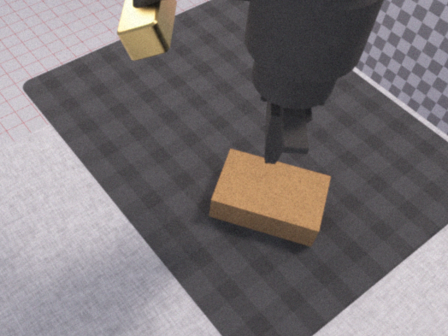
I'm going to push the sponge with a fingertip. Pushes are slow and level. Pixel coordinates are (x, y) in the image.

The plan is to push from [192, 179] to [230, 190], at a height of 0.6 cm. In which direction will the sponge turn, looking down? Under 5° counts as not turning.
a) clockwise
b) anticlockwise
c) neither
c

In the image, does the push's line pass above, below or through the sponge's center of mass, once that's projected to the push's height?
Through it

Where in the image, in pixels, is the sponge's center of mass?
[269, 196]

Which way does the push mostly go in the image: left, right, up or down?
right
